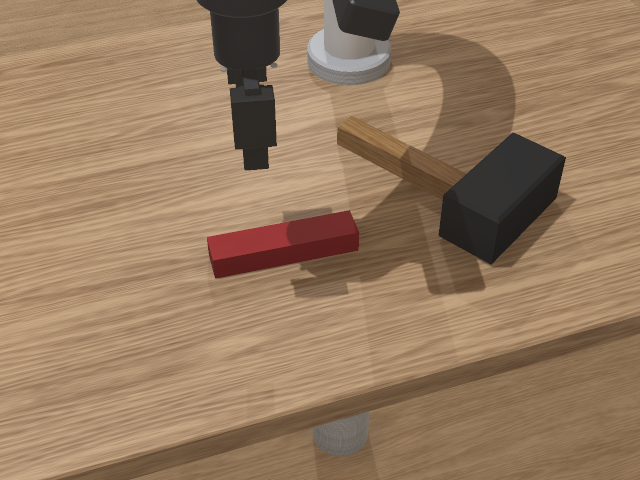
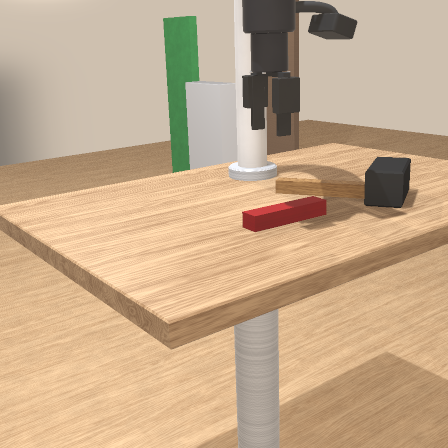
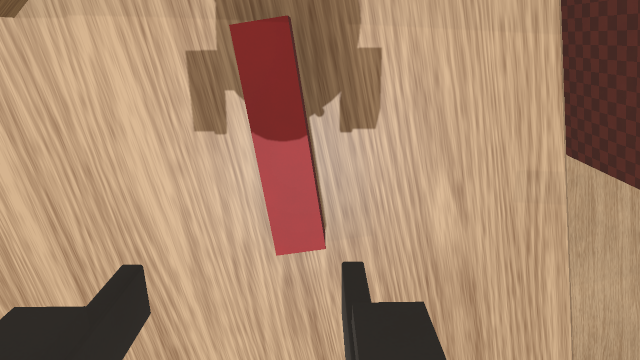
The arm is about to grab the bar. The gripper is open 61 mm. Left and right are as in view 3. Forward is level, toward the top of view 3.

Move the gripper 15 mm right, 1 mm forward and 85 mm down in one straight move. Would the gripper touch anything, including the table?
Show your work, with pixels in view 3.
Path of the gripper's tip: (244, 287) to (303, 191)
Height above the table: 126 mm to 40 mm
Nothing is in the way.
Answer: No

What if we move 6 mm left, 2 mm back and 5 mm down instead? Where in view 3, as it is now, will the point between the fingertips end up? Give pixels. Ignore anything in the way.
(229, 283)

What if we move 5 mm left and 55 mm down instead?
(254, 218)
